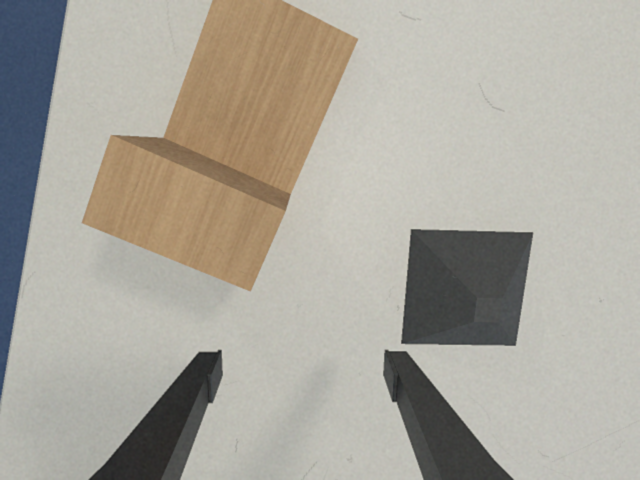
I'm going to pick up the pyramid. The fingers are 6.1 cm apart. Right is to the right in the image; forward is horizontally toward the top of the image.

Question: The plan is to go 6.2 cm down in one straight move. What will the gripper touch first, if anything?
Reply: The table
